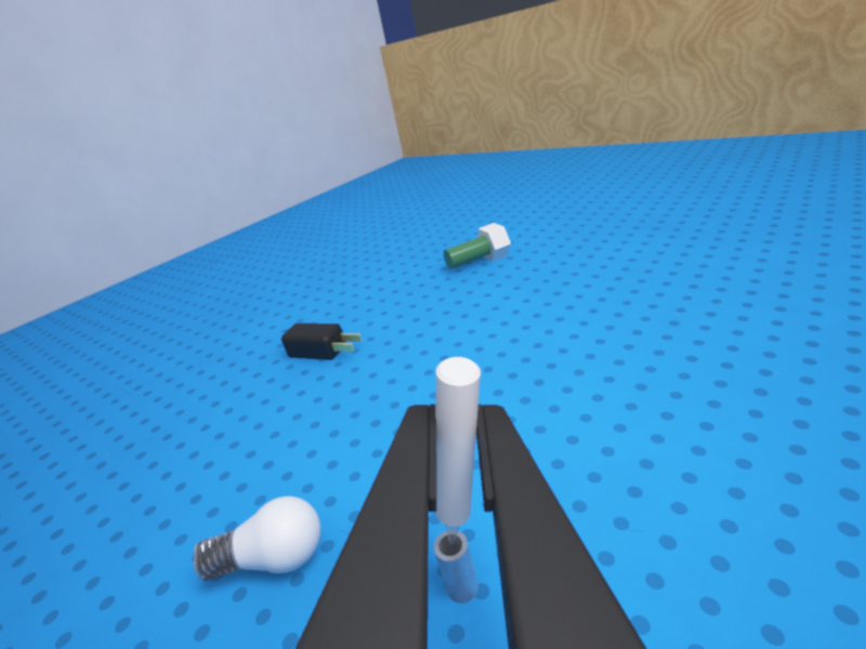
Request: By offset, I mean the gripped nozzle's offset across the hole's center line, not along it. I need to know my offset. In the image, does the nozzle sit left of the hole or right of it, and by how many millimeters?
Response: Right of it, 0.7 mm
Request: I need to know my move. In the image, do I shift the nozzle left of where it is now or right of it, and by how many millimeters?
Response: Left of it, 0.7 mm
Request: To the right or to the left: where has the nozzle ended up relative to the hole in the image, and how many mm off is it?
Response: To the right, 0.7 mm
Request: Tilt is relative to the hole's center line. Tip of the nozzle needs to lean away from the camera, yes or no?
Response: No
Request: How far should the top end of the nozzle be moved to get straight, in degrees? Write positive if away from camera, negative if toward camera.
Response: +5°
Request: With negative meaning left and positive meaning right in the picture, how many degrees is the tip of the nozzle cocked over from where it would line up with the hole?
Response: -10°
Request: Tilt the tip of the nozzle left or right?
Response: Right
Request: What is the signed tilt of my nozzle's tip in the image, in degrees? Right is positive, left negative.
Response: -10°
